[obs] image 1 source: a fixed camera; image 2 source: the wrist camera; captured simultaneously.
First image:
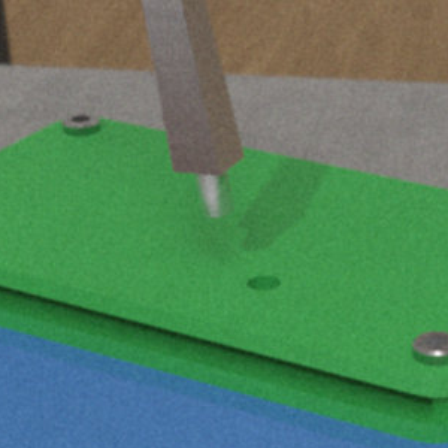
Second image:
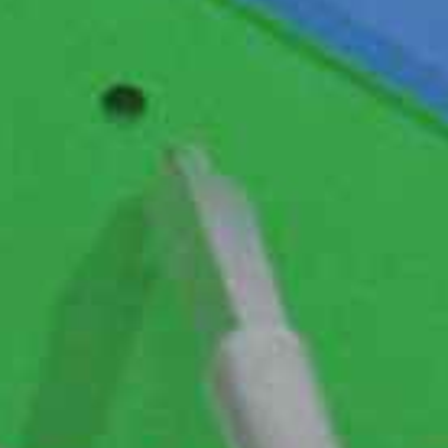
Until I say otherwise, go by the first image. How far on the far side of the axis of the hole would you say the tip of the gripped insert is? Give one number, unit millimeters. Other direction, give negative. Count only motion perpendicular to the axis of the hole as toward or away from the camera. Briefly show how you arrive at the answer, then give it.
The first image: tip at (219, 211), hole at (263, 282)
The second image: tip at (181, 161), hole at (123, 105)
Let g be the gap along the axis, d the offset away from the first image's camera, and s the offset to the right in the first image
s ≈ -5.0 mm
In the first image it looks 8.9 mm out along the axis: 0.9 g + 0.44 d + 0.01 s = 8.9
In the second image it looks 5.0 mm out along the axis: 0.44 g + 0.9 d = 5.0
Solving: g = 9.5 mm, d = 0.9 mm
Answer: 0.9
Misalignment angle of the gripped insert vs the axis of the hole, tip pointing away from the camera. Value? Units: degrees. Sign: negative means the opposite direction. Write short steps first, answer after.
If it were straight, the gripped insert would be seen about 66° from end-on
It's seen about 67° from end-on
Its rear end leans 67 - 66 = 1° farther from the camera, so its tip points closer to the camera
Answer: -1
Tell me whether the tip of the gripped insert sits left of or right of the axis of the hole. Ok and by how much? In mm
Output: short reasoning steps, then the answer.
Tip at (219, 211), hole at (263, 282)
Gap along the axis ≈ 9.5 mm
Pushed straight in, it lands at (223, 281)
Its miss has a component of 40.5 px left
Scale that way ≈ 8.06 px/mm
Offset = 40.5 / 8.06 = 5.0 mm
Answer: left, 5.0 mm
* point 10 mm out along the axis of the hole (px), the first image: (260, 208)
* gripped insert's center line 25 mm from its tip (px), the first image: (175, 11)
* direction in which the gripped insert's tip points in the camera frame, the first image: [0.14, 0.84, 0.53]
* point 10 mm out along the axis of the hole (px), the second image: (123, 156)
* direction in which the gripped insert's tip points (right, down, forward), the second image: [-0.23, -0.37, 0.90]
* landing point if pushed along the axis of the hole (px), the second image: (178, 112)
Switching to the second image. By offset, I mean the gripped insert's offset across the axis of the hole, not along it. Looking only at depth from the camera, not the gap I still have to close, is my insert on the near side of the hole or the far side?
It's on the far side.
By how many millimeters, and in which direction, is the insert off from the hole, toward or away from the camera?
0.9 mm away from the camera
